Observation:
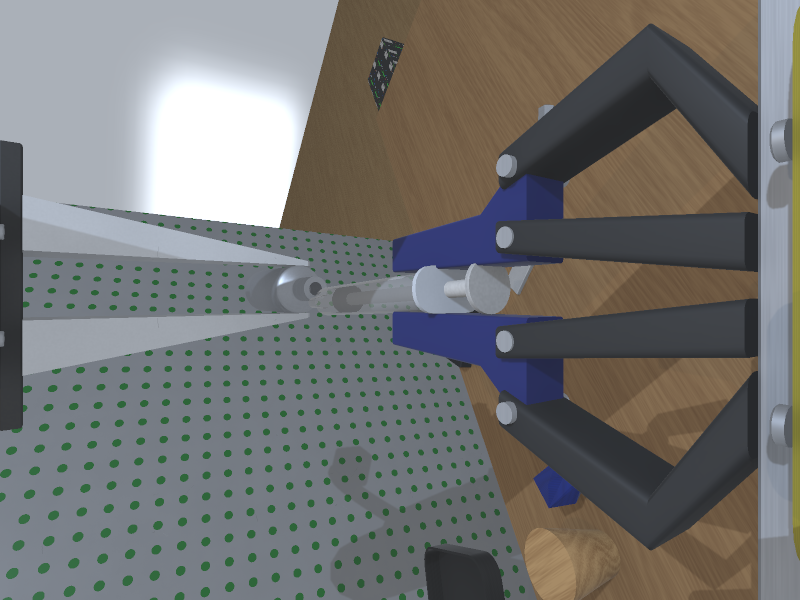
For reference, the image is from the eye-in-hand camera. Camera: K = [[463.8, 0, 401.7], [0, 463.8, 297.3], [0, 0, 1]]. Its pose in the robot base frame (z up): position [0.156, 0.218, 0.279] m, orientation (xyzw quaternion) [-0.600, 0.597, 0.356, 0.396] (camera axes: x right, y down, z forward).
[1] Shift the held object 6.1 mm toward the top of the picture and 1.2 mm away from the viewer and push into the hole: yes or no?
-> No. Swing the held object's back end 3 deg toward the bottom of the picture, pivoting on its tip. Then make that move, and slide it straight in.

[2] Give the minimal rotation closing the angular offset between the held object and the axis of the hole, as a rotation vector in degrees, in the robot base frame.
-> [1, 0, -3]

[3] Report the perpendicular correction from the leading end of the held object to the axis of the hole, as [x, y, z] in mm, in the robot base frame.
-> [6.2, 0.0, -0.8]

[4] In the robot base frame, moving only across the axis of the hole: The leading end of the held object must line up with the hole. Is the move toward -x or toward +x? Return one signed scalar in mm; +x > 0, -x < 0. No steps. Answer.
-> 6.2
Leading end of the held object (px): (313, 302)
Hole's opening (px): (315, 288)
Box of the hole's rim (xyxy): [309, 281, 321, 295]
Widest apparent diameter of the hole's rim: 14 px
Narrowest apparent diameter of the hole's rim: 13 px
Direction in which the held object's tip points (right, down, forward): [-0.55, 0.05, 0.83]
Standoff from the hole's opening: 0.3 mm
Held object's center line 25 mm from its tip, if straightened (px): (339, 303)
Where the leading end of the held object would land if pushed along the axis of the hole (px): (313, 302)
